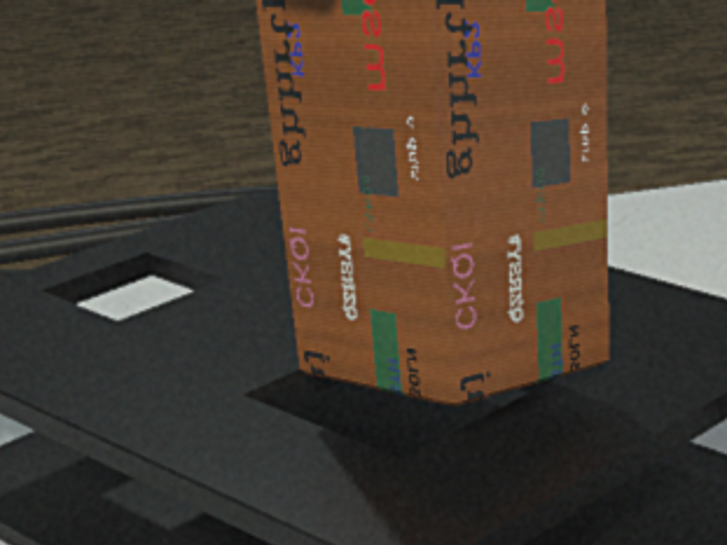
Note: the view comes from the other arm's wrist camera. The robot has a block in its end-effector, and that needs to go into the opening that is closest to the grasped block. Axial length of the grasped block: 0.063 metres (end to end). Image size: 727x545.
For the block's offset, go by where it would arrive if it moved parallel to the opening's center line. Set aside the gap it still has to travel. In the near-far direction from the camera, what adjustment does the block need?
Move it farther from the camera.

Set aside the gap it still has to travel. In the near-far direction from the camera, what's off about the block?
It's too near the camera.

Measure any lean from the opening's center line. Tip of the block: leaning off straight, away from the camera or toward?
Toward

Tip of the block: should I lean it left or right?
Right.

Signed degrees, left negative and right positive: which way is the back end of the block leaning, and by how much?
+2°

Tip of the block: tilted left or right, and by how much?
Left by 2°

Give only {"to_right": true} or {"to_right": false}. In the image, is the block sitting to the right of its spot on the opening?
{"to_right": true}

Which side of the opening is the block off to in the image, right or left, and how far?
Right, 7.8 mm

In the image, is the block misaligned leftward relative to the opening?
No
